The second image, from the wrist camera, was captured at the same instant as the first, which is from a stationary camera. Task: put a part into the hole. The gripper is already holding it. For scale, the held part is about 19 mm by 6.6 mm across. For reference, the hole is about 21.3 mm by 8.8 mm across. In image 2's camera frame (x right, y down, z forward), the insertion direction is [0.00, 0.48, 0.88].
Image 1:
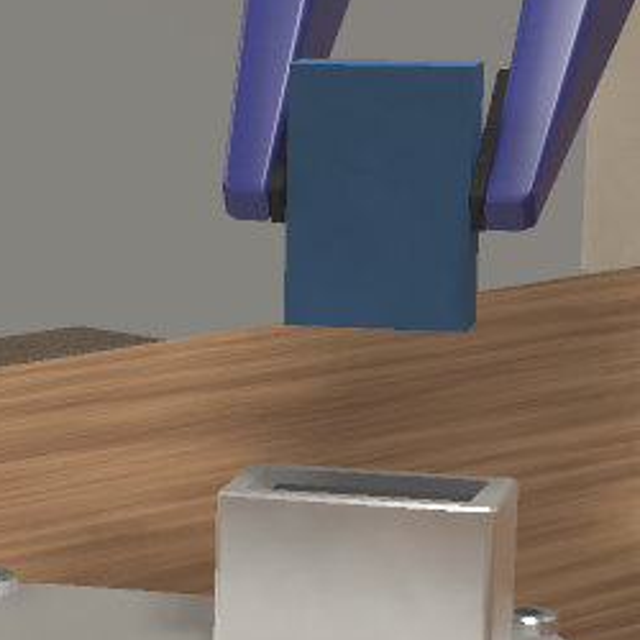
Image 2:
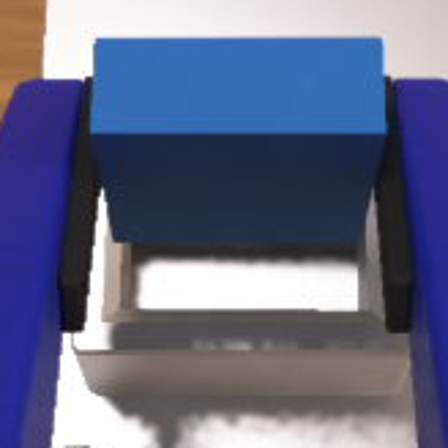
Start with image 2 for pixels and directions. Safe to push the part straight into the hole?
Yes. It's lined up and straight, so guide it straight in.
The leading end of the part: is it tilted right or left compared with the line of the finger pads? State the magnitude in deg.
1° left
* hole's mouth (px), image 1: (368, 484)
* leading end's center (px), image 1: (379, 324)
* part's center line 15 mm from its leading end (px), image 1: (383, 181)
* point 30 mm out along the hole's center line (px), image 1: (378, 201)
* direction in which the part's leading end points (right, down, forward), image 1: [0.01, 0.97, 0.23]
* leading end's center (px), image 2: (237, 201)
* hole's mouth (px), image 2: (243, 253)
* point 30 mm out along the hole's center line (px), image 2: (243, 147)
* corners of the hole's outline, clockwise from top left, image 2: (121, 202), (366, 202), (369, 305), (118, 305)
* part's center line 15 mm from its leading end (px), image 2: (237, 142)
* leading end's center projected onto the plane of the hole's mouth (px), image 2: (237, 256)
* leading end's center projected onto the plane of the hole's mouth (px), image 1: (374, 484)
